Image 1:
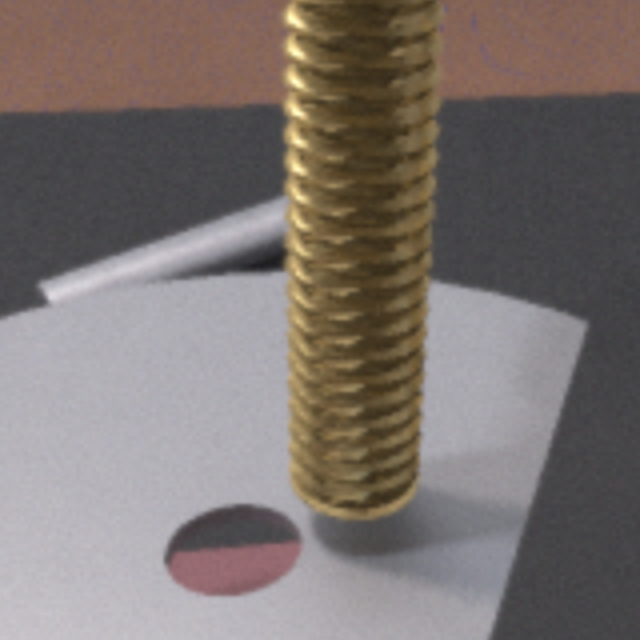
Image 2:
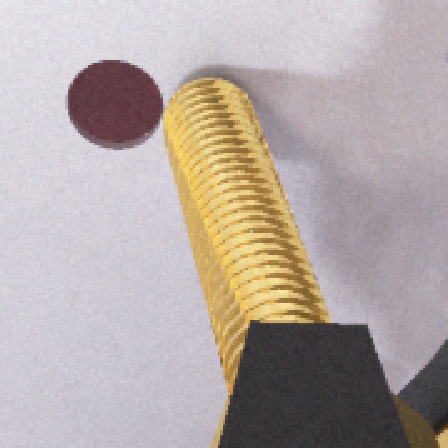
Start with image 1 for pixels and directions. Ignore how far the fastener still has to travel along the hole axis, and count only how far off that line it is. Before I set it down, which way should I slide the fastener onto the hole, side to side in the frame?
Left
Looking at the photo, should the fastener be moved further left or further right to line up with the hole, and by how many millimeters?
Further left, 15.7 mm
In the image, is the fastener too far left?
No
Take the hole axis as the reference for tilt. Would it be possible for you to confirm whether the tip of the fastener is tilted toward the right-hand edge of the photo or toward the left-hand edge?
It is tilted toward the left-hand edge.
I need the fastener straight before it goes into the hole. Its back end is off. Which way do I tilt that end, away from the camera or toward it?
Toward the camera.
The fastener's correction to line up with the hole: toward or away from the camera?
Toward
